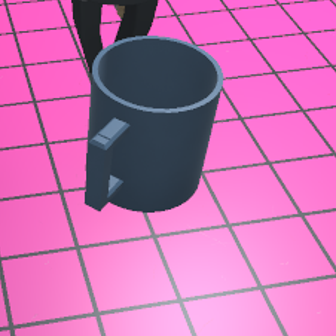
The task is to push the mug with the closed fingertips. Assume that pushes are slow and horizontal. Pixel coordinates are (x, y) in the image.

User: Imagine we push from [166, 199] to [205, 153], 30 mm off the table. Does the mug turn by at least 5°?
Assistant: Yes.
